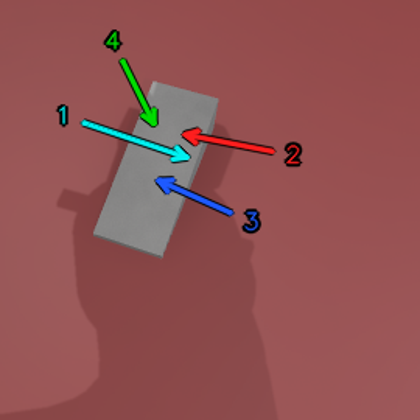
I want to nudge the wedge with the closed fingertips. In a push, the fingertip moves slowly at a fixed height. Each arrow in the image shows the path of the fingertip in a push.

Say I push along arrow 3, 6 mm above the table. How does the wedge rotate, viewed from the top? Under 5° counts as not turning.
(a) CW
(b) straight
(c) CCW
a

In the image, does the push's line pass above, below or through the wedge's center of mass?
Below it

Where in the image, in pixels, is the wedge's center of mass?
[164, 153]
